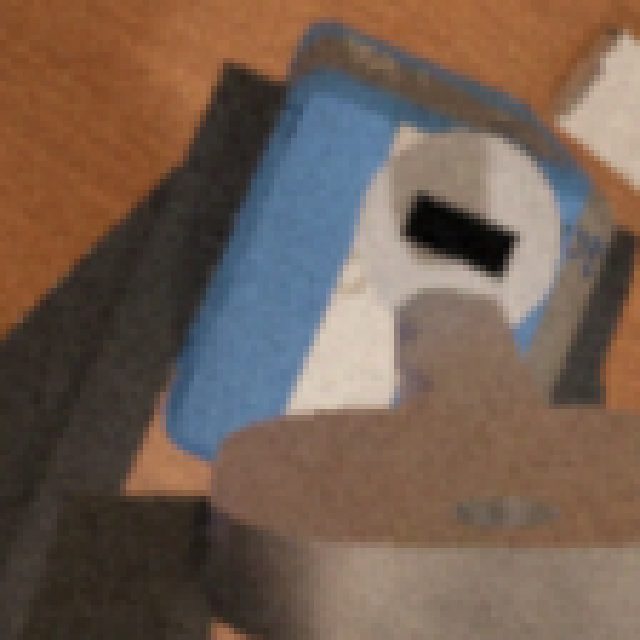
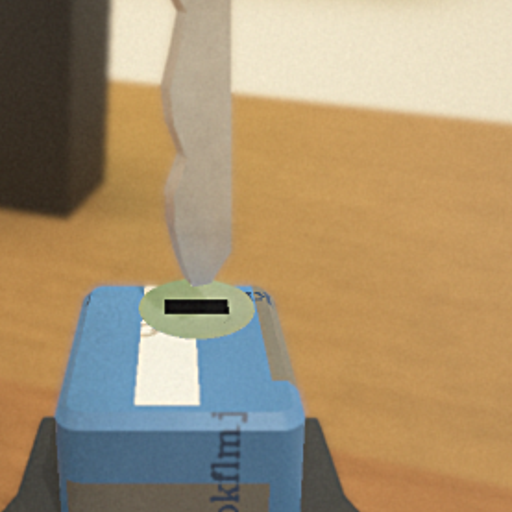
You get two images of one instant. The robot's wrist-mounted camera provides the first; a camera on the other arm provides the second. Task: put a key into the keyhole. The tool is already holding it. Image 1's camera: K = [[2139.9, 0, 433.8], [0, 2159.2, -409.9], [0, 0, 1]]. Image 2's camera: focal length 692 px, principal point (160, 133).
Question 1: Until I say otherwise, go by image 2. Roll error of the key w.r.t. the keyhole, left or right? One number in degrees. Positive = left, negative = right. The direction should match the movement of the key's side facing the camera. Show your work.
Across its tip, its midline runs from (187, 281) to (205, 277)
Matched to the keyhole, that would run from (186, 279) to (206, 279)
So it's rolled about 22° right
Final answer: -22
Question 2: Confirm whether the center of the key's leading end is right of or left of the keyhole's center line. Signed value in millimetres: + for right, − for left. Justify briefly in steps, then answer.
Tip at (196, 279), keyhole at (196, 306)
Gap along the axis ≈ 5.4 mm
Pushed straight in, it lands at (196, 326)
Its miss has a component of 0.1 px right
Scale that way ≈ 9.41 px/mm
Offset = 0.1 / 9.41 = 0.0 mm
Final answer: 0.0
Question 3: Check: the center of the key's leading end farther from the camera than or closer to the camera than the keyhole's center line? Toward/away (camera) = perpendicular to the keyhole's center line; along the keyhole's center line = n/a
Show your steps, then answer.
Tip at (196, 279), keyhole at (196, 306)
Gap along the axis ≈ 5.4 mm
Pushed straight in, it lands at (196, 326)
Its miss has a component of 19.4 px closer to the camera
Scale that way ≈ 5.01 px/mm
Offset = 19.4 / 5.01 = 3.9 mm
Final answer: Closer
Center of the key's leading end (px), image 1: (438, 313)
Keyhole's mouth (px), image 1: (459, 235)
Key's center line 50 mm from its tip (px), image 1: (502, 562)
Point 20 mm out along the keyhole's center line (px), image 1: (482, 299)
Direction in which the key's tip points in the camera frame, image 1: [-0.04, 0.15, 0.99]
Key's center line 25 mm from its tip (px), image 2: (193, 32)
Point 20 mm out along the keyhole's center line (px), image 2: (196, 130)
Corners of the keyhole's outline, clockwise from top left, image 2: (164, 299), (227, 299), (229, 314), (164, 314)
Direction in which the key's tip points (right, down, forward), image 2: [0.03, 0.97, 0.26]
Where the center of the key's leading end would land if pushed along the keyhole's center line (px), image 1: (434, 295)
